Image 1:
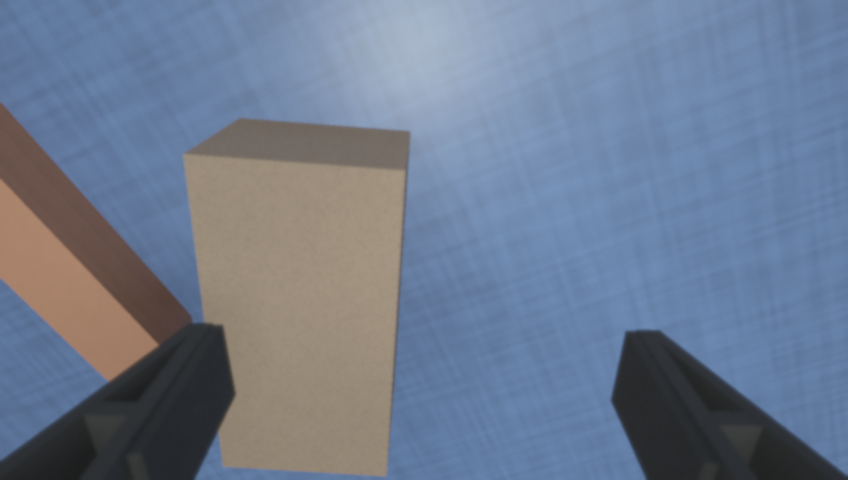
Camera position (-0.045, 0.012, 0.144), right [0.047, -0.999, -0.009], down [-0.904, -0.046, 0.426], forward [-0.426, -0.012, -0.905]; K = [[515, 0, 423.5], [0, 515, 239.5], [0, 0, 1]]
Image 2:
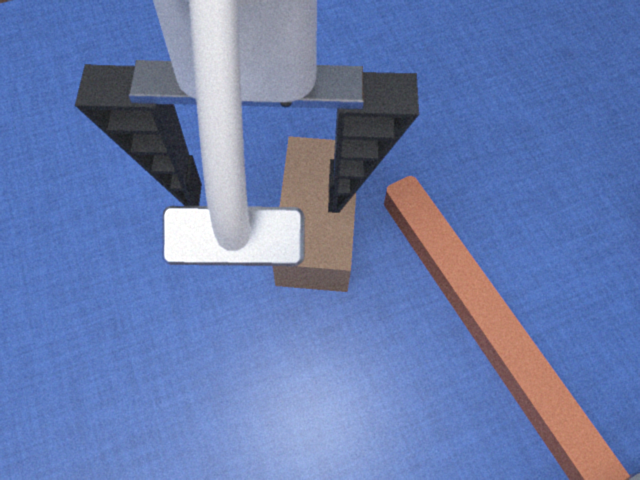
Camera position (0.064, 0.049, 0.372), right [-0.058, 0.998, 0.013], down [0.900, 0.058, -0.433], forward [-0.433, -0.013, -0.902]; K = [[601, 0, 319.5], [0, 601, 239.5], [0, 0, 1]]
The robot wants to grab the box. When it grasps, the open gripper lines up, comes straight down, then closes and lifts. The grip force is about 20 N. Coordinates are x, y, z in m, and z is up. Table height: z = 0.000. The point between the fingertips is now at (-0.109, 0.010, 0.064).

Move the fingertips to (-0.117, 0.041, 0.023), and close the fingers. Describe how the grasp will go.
It's held firmly, and lifts cleanly.
